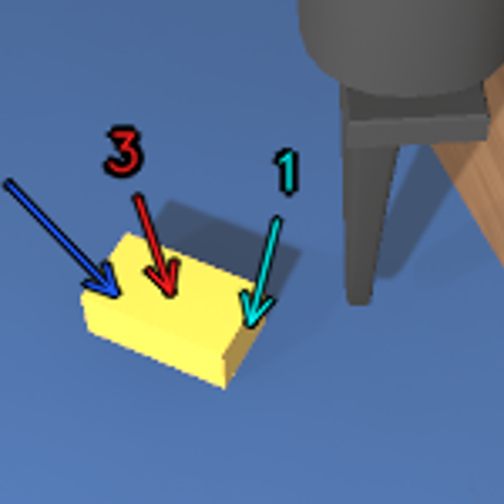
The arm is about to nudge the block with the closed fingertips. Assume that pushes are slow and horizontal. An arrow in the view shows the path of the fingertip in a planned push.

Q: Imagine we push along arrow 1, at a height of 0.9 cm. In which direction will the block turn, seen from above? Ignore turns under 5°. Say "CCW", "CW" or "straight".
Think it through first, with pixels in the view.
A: The push goes from (277, 220) to (250, 323).
In the view, it goes mostly down.
The center of mass is at (175, 309). Projected to the push's height, it's at (174, 305).
The push's line passes right of the center of mass.
Pushing down, right of the center of mass, turns it clockwise.
Answer: CW
